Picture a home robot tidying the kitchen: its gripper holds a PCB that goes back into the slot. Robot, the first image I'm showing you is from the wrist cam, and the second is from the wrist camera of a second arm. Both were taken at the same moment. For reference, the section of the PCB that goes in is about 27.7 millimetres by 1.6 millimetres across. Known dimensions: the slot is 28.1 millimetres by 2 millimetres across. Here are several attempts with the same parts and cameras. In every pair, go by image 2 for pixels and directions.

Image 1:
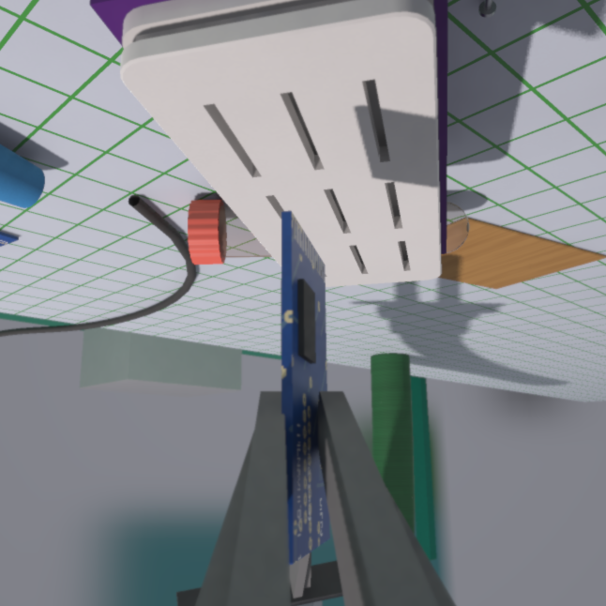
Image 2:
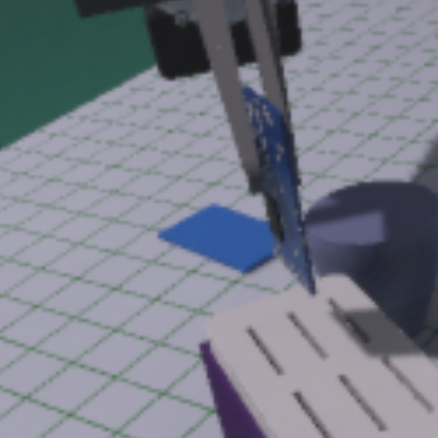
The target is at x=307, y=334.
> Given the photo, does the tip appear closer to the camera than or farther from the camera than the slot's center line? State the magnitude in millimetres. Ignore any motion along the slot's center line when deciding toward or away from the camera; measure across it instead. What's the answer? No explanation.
0.0 mm
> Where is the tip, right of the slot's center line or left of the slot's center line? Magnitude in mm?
0.0 mm
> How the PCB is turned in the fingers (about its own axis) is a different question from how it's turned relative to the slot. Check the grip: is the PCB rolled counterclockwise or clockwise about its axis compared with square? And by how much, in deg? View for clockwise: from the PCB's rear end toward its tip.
15° counterclockwise
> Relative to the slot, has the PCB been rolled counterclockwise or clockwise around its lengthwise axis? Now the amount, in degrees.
0°
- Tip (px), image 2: x=295, y=274

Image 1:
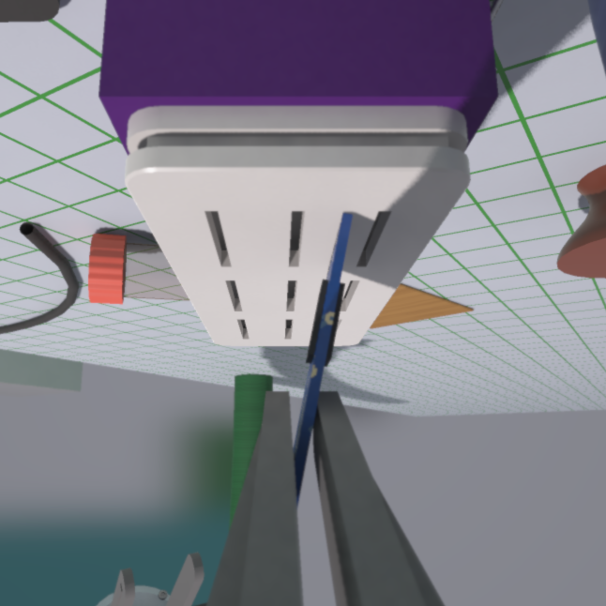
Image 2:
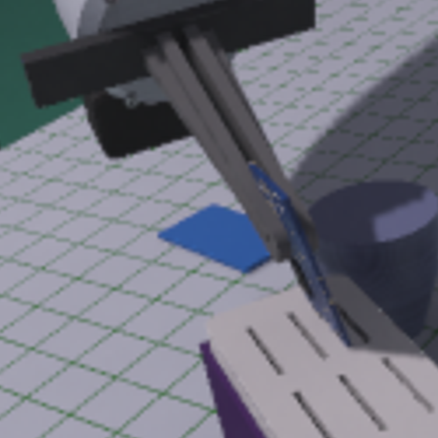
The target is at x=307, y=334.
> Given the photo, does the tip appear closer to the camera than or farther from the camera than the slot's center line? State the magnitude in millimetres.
2.4 mm farther
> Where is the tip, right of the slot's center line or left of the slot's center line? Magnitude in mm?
7.2 mm right
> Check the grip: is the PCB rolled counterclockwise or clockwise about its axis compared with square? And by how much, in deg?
0°
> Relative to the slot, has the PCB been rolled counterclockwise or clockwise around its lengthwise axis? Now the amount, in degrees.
0°
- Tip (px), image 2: x=330, y=325

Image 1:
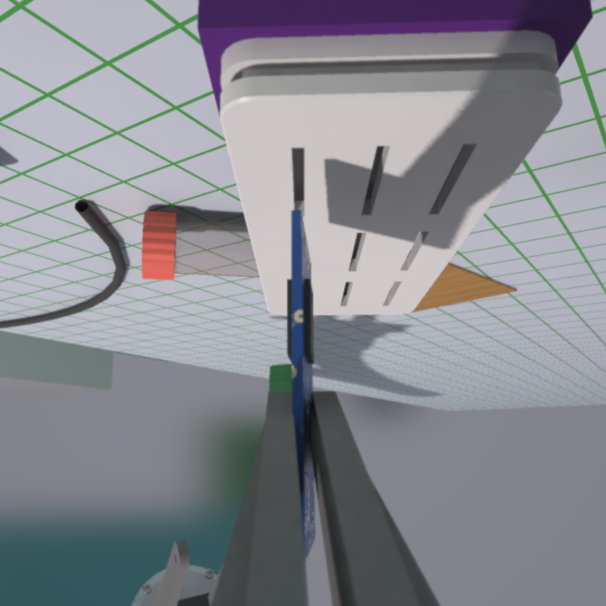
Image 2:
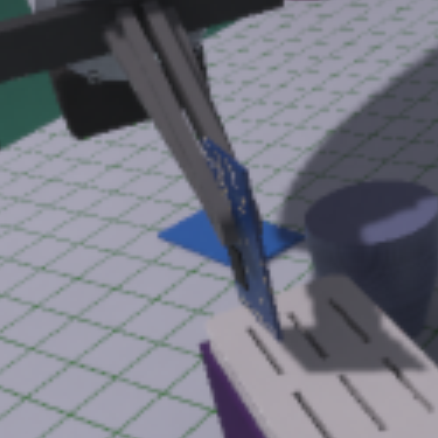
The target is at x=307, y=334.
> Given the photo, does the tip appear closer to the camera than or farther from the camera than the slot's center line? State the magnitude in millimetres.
3.7 mm closer
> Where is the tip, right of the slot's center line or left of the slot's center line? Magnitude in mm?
12.2 mm left
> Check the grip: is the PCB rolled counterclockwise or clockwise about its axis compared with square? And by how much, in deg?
6° counterclockwise
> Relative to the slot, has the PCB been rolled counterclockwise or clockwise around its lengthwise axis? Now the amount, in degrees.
4° counterclockwise
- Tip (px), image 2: x=260, y=320

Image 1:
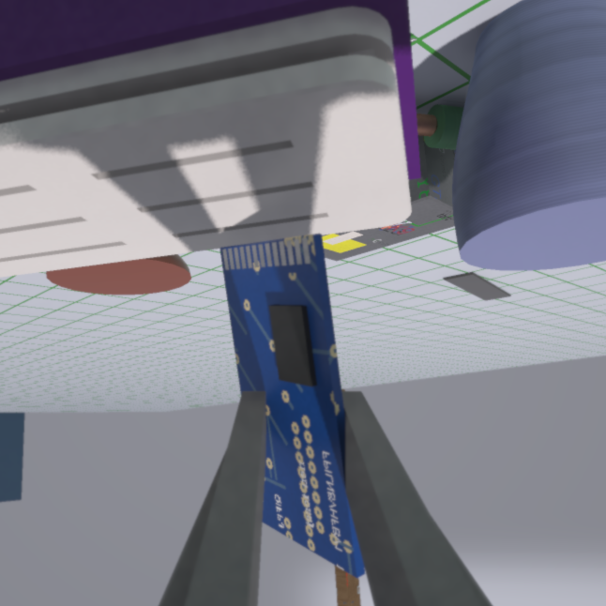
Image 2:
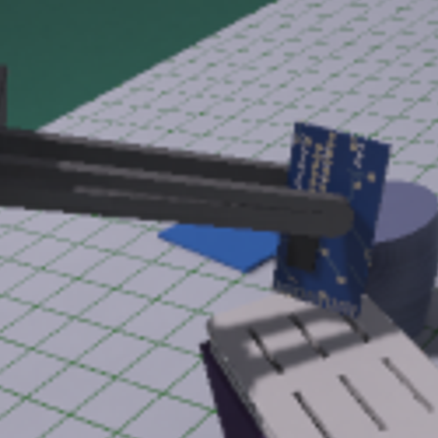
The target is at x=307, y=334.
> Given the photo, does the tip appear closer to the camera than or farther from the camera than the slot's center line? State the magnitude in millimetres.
6.3 mm farther
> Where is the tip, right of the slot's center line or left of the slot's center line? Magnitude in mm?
3.8 mm right
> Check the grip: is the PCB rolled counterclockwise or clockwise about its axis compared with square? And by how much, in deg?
33° clockwise
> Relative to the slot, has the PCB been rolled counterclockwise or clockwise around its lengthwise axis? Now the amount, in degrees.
44° counterclockwise
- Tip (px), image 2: x=314, y=304

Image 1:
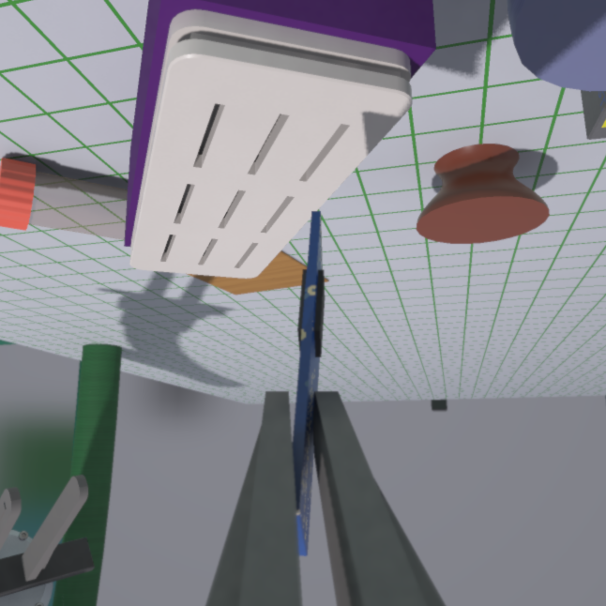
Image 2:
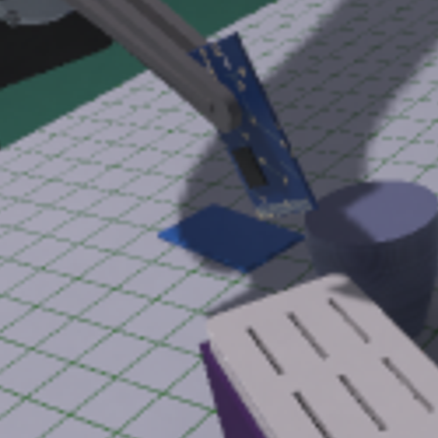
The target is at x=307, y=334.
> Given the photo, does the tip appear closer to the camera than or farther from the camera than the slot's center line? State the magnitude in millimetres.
16.8 mm farther
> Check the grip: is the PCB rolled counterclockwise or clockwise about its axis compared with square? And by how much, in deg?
4° counterclockwise
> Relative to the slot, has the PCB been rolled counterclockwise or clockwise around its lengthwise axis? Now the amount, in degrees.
22° counterclockwise
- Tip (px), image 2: x=288, y=213

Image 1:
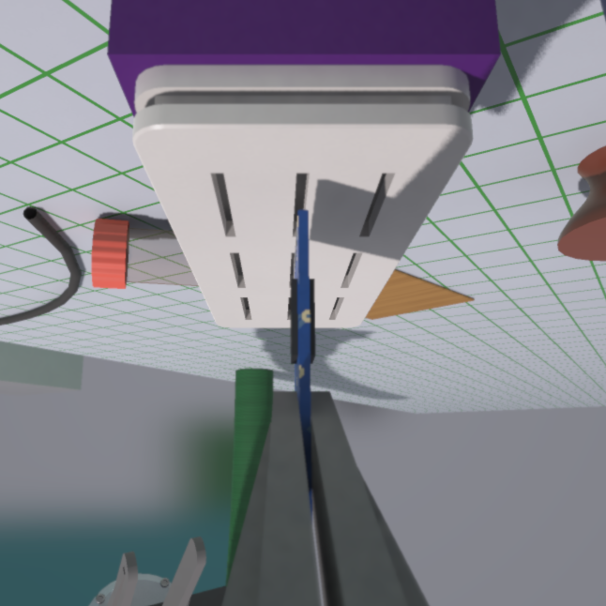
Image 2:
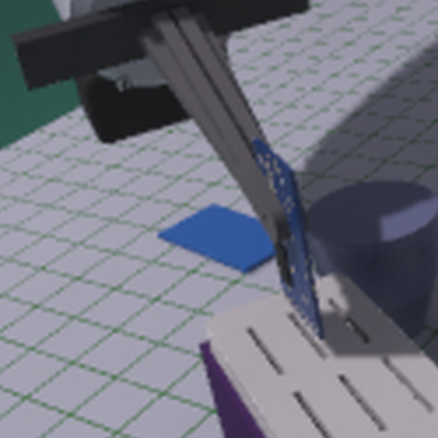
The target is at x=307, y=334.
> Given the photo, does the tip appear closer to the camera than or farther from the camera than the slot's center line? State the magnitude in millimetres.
0.0 mm
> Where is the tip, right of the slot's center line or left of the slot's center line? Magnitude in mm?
0.0 mm
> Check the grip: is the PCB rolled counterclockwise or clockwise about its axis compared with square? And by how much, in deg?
0°
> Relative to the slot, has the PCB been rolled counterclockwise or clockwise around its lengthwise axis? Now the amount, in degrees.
0°
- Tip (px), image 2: x=303, y=317
